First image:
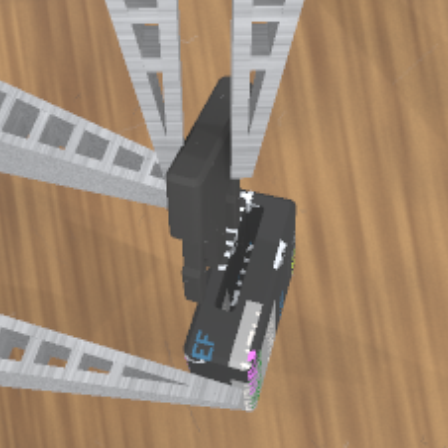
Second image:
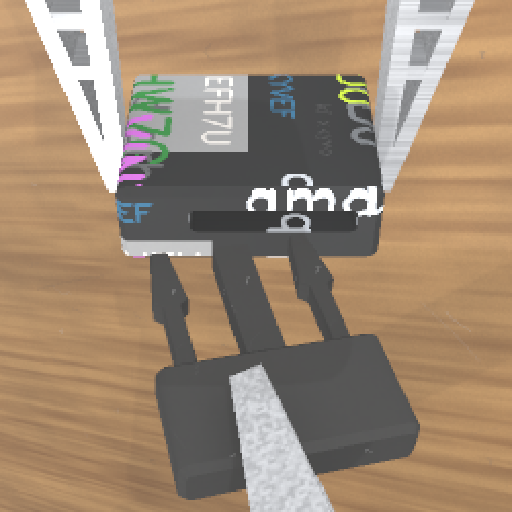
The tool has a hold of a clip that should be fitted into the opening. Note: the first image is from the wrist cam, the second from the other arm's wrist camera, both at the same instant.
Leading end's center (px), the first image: (213, 259)
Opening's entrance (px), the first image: (240, 255)
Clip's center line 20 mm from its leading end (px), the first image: (212, 197)
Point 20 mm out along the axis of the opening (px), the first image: (236, 215)
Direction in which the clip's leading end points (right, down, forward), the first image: [0.01, 0.68, 0.73]
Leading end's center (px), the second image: (228, 253)
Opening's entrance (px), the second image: (274, 221)
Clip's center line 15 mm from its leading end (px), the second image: (252, 322)
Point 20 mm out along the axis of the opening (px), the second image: (276, 309)
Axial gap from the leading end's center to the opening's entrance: 11.3 mm
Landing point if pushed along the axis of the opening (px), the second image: (229, 205)
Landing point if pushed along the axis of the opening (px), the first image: (216, 280)
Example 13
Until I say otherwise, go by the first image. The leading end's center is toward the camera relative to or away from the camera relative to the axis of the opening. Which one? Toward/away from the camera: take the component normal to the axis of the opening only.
Toward
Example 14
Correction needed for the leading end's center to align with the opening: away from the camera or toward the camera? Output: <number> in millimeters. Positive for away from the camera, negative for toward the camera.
5.5
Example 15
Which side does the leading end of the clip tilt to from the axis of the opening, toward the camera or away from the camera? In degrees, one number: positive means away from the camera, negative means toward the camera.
-14
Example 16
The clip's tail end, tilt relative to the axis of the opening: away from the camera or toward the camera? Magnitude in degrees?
Away, 14 degrees
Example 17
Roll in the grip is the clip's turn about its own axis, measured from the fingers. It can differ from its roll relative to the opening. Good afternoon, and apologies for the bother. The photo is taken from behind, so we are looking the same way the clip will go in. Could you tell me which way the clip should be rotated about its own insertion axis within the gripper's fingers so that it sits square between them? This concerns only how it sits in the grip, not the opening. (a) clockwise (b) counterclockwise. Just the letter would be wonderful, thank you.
b
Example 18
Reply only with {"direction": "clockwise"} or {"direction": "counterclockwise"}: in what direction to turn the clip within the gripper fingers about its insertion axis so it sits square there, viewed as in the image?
{"direction": "counterclockwise"}
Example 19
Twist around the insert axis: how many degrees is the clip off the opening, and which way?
3°, clockwise
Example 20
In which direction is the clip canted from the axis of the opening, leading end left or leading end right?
Left
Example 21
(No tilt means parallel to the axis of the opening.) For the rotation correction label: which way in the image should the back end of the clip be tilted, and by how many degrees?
Left, 5°
